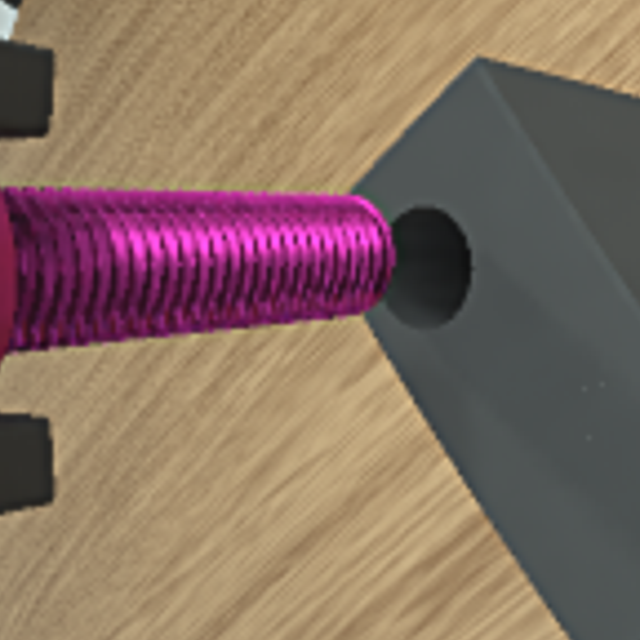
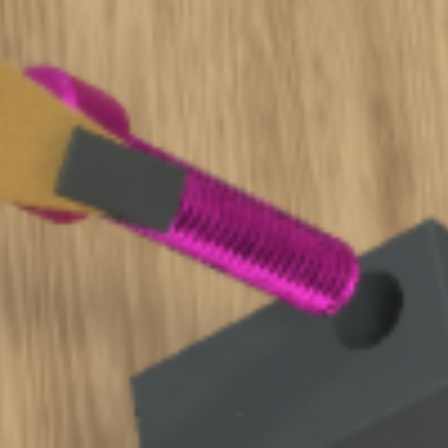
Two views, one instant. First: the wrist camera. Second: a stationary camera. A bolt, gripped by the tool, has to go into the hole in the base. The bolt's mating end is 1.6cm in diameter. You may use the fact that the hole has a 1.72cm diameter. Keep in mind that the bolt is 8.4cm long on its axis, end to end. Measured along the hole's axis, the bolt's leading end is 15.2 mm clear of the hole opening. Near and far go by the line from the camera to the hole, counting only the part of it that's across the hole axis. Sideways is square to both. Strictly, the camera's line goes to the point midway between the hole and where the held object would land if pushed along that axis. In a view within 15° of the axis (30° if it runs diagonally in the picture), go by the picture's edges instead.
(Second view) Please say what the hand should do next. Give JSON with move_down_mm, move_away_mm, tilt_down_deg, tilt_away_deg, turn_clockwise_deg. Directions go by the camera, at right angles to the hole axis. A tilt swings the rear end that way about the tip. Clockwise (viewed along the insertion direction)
{"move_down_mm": 1.3, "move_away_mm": 1.2, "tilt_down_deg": -5, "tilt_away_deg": -1, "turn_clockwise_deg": 0}
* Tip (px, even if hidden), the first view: (349, 256)
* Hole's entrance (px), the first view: (423, 268)
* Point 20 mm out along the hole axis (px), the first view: (331, 267)
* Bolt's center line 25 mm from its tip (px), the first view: (227, 261)
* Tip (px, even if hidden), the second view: (329, 278)
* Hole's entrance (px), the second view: (367, 310)
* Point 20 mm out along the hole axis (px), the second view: (307, 272)
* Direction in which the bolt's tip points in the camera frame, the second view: [0.56, 0.28, 0.78]
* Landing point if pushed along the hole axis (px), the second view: (374, 307)
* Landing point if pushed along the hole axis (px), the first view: (418, 257)
